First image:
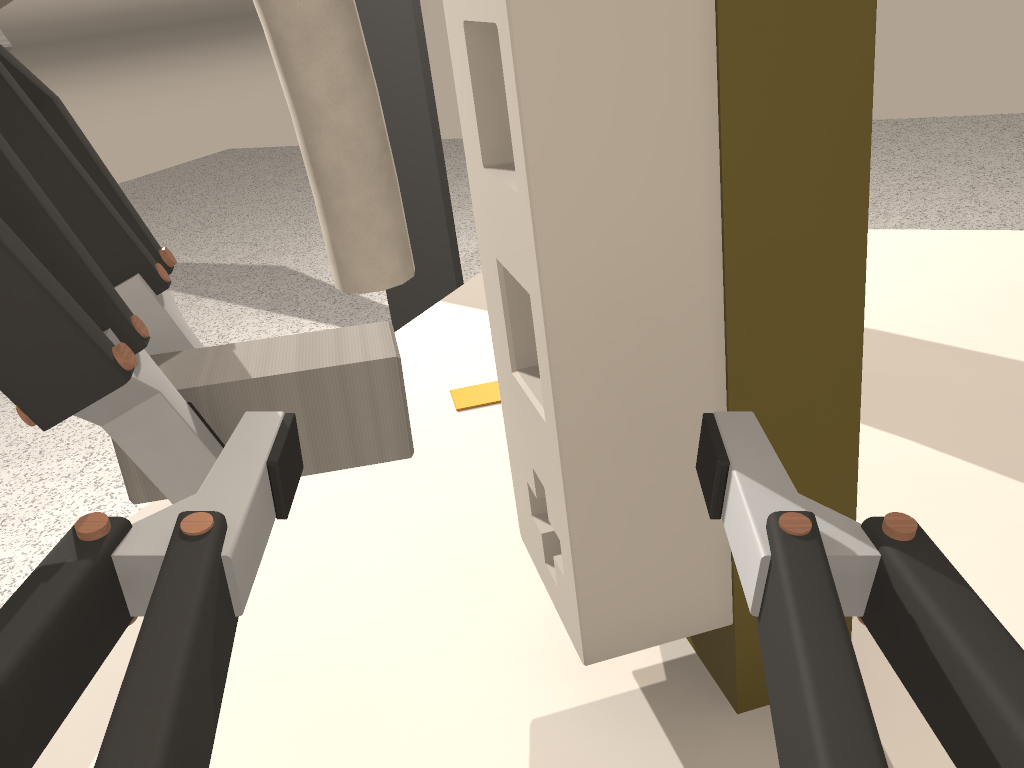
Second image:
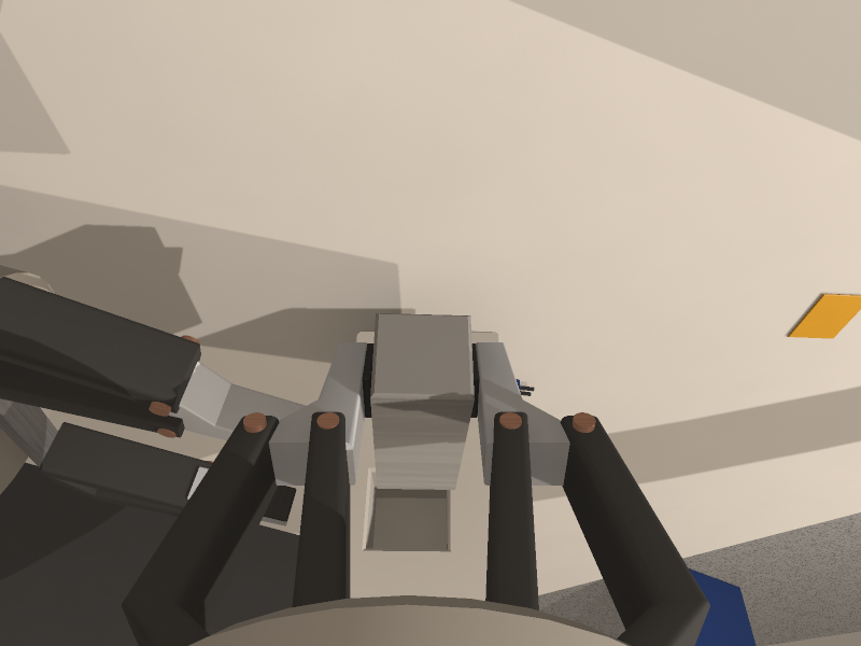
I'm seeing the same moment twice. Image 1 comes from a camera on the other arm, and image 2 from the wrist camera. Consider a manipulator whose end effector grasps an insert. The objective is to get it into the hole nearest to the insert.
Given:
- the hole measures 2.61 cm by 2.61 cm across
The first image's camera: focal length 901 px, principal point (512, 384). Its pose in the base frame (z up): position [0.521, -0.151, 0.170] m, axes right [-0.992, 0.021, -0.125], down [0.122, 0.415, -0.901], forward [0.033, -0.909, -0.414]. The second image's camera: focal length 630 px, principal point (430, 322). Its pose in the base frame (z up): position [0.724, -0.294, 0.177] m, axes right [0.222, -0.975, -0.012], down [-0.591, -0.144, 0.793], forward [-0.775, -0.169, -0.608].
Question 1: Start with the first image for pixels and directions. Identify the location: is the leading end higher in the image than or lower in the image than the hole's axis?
Lower
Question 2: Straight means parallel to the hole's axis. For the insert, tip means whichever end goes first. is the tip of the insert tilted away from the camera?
no
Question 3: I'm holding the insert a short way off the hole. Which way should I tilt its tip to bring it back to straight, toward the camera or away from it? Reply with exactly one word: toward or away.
away
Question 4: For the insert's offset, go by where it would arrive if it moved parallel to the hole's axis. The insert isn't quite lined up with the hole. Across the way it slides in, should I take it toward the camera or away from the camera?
toward
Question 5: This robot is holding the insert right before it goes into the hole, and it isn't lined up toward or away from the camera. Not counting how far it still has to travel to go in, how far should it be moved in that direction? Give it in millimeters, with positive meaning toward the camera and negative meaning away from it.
+5.8 mm
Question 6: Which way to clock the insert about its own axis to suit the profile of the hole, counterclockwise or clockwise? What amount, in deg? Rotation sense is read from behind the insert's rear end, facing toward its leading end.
Clockwise, 1°
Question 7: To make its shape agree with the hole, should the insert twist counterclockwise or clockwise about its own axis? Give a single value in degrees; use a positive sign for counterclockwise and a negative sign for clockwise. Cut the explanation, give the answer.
-1
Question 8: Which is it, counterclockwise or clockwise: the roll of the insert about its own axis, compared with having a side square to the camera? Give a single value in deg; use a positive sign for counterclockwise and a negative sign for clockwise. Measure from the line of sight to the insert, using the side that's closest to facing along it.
-23
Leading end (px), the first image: (403, 386)
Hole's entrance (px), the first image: (519, 337)
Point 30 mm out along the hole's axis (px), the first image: (381, 367)
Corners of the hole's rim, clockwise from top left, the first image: (497, 263), (529, 297), (543, 416), (512, 370)
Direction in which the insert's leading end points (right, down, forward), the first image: [0.98, -0.15, 0.15]
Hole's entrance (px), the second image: (407, 508)
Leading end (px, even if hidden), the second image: (416, 453)
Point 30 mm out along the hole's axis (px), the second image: (404, 469)
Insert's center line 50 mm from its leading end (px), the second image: (422, 369)
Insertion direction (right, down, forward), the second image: [0.01, 0.61, 0.79]
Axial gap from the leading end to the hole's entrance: 26.2 mm
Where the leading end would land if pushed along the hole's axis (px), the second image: (418, 488)
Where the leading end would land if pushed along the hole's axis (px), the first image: (519, 361)
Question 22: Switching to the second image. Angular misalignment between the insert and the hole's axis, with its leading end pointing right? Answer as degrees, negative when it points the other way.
-3
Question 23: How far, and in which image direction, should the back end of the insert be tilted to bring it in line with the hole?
3° to the left
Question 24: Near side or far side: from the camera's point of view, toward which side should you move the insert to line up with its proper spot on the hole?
Near side
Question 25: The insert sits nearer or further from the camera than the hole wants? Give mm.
Further, 6.5 mm.
